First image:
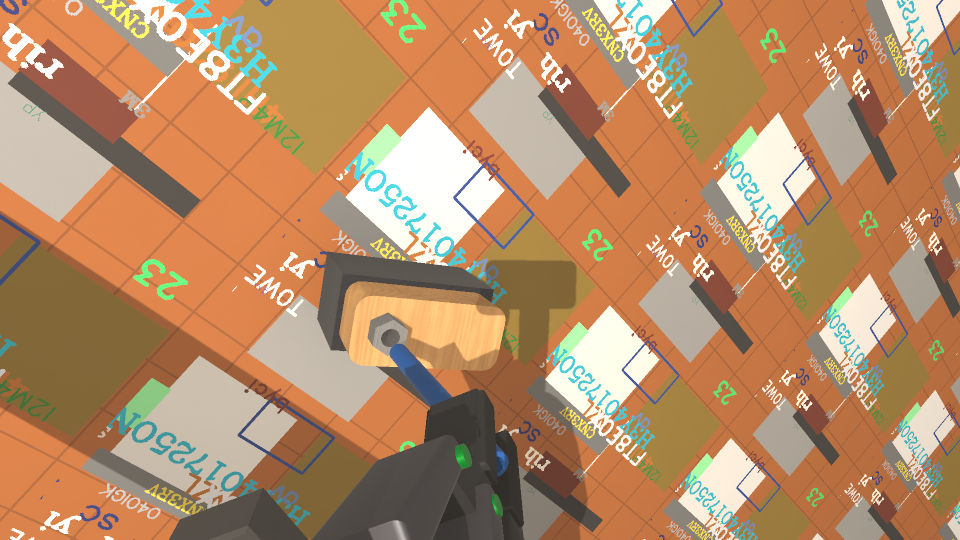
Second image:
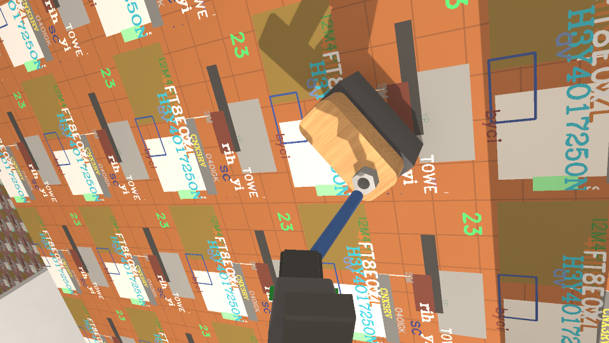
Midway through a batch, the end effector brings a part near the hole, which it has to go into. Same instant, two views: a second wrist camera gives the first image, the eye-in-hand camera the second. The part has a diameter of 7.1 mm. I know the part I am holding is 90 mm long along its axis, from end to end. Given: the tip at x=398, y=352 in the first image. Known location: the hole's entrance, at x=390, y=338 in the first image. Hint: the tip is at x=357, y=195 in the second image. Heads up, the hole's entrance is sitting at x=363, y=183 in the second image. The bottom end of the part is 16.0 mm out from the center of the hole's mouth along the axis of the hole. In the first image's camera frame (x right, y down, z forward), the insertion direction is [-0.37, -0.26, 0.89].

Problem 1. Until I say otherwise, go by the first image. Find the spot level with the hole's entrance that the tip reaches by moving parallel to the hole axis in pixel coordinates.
x=388, y=338
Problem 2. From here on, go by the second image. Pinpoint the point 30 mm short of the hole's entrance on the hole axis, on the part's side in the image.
x=348, y=205
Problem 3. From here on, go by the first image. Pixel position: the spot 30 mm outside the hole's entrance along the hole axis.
x=410, y=366
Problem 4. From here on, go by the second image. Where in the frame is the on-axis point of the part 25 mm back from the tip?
x=341, y=217
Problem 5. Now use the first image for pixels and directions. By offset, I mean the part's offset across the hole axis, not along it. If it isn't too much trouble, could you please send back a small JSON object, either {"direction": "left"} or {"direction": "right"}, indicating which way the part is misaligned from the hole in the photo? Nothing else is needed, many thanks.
{"direction": "left"}
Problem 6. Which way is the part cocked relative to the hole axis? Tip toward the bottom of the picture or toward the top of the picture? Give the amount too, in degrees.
3° down
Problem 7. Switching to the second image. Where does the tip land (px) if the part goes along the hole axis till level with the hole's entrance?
x=364, y=184
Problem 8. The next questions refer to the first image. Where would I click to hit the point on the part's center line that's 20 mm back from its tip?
x=413, y=370
